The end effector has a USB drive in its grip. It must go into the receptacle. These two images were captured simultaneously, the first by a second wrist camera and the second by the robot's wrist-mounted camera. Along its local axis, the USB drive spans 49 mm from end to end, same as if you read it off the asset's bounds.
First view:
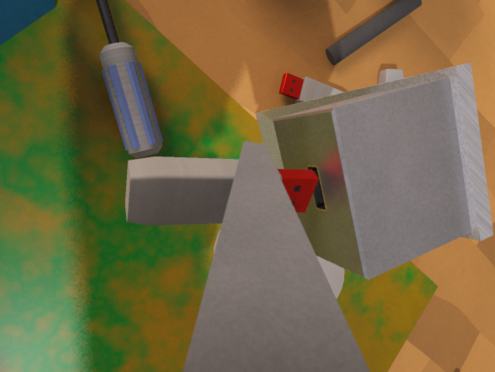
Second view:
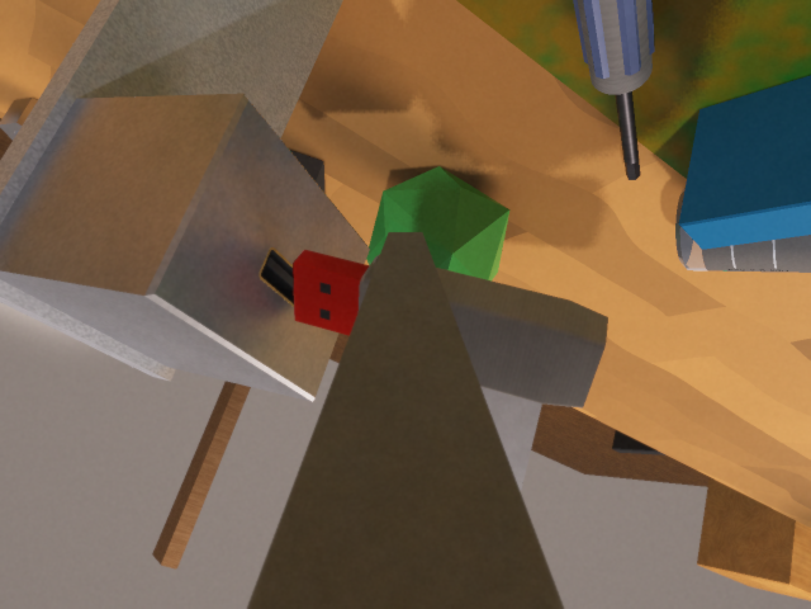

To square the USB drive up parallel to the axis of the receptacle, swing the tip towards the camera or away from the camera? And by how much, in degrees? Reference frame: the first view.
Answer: towards, 4°
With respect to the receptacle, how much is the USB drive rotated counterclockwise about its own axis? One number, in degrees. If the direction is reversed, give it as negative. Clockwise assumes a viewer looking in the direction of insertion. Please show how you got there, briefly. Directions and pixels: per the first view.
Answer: Across its tip, its midline runs from (302, 208) to (315, 173)
Matched to the receptacle, that would run from (308, 212) to (310, 170)
So it's rolled about 32° clockwise
Answer: -32
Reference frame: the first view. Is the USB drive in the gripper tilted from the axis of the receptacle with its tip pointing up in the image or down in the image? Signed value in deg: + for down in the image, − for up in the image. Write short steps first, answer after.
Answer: Tip at (309, 191)
30 mm back along its center line: (205, 191)
If it were straight, that would be at (209, 225)
The difference has a component of 33.6 px up in the image
At about 3.96 px/mm, that's 33.6 / 3.96 = 8.5 mm
Its rear end leans asin(8.5 / 30) = 16° that way, so its tip points down in the image
Answer: 16
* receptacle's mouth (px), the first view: (316, 188)
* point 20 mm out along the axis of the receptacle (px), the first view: (254, 209)
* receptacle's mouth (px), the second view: (285, 279)
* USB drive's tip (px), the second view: (298, 285)
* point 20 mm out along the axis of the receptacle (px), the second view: (389, 294)
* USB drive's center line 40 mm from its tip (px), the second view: (537, 348)
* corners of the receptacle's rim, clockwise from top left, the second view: (271, 248), (309, 283), (299, 309), (259, 275)
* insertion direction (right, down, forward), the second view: [-0.88, -0.13, 0.45]
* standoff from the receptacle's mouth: 3.0 mm
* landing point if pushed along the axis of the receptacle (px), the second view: (284, 283)
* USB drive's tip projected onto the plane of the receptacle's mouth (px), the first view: (318, 188)
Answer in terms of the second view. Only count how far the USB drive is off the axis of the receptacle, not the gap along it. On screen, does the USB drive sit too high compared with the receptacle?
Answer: No
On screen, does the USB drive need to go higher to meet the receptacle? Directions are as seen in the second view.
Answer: Yes
